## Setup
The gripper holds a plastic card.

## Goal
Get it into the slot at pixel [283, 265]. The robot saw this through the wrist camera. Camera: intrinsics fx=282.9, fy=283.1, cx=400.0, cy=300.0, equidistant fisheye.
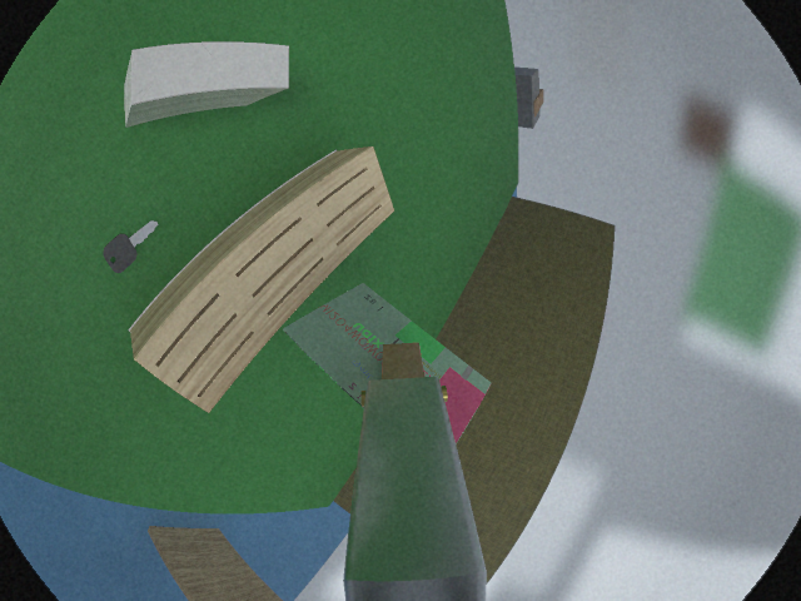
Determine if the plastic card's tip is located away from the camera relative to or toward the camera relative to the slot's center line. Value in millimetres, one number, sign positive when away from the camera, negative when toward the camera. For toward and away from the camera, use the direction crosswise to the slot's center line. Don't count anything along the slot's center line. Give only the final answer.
-3.9

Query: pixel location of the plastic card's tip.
(326, 303)

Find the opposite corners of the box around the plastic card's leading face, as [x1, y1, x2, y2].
[285, 283, 361, 328]

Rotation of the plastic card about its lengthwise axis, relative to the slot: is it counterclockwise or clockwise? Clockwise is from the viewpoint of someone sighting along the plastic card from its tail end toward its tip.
Clockwise

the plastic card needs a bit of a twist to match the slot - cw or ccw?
ccw

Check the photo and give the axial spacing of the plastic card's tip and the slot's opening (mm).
54.7 mm

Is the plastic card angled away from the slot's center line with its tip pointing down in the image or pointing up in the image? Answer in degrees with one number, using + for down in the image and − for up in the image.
-18

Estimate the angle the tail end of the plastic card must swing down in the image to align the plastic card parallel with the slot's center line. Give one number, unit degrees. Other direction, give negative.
-18

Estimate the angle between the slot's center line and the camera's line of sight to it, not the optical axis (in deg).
33 degrees

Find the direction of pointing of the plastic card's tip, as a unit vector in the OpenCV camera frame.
[-0.76, -0.59, 0.26]

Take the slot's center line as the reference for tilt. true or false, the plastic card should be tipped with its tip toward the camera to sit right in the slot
false

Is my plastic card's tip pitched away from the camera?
No.

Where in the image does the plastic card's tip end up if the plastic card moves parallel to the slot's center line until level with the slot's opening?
(272, 280)

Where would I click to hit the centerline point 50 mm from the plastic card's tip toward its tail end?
(405, 371)
